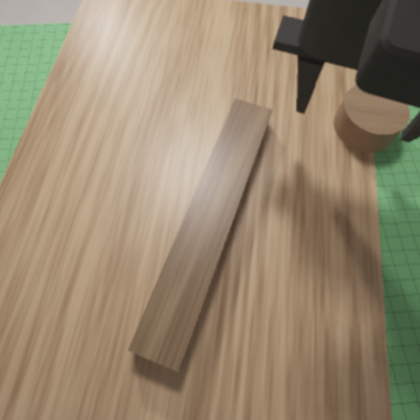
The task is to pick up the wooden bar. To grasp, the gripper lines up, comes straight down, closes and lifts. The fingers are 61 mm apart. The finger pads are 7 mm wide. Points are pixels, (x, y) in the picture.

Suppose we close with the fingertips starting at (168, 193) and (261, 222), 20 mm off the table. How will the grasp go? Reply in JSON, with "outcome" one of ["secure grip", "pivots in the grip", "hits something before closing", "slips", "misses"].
{"outcome": "misses"}
